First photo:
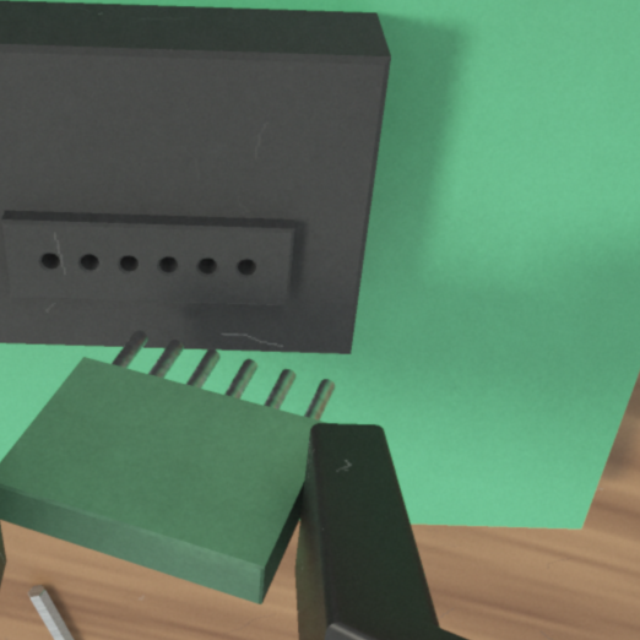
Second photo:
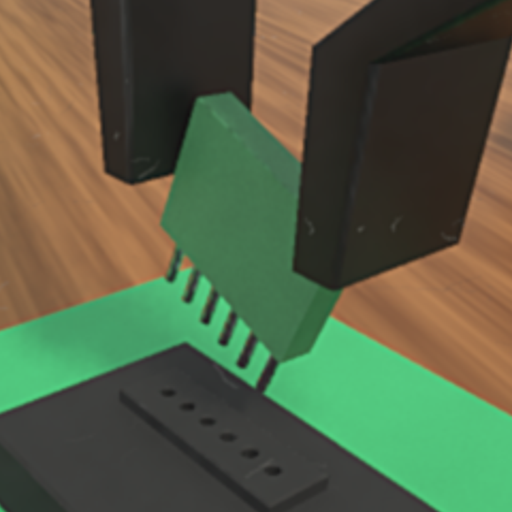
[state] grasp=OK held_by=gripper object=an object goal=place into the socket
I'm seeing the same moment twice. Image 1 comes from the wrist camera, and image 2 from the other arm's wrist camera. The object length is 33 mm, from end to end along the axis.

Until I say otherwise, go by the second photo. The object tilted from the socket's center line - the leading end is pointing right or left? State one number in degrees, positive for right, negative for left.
-15

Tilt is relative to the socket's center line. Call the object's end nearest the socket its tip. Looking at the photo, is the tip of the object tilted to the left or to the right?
To the left.

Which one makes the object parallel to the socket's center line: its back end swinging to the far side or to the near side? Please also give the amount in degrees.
14° to the far side

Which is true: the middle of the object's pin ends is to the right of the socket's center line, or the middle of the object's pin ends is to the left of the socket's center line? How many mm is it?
1.0 mm left

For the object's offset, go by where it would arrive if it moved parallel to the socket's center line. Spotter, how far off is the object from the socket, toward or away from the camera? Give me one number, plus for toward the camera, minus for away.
-13.6 mm
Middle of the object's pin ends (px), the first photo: [231, 360]
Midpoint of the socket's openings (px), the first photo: [148, 265]
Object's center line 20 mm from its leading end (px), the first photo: [168, 463]
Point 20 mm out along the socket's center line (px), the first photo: [136, 357]
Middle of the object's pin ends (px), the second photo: [214, 331]
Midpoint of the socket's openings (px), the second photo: [217, 428]
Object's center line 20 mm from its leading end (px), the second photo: [252, 234]
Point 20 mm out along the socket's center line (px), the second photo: [221, 313]
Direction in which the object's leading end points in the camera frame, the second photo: [-0.26, 0.61, 0.75]
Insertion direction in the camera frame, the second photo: [-0.01, 0.81, 0.59]
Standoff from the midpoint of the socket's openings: 9.3 mm
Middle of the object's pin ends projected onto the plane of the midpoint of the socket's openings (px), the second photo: [212, 379]
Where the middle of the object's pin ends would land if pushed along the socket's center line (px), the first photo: [232, 319]
